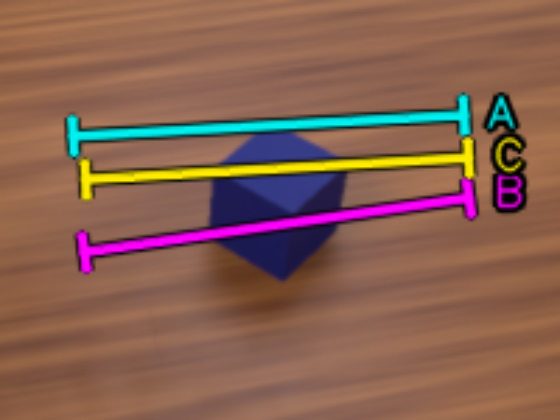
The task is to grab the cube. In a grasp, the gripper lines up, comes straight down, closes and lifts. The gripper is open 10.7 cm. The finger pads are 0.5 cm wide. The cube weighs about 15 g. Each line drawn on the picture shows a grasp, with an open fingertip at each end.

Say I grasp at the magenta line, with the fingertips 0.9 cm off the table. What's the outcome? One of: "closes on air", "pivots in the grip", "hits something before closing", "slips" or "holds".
holds
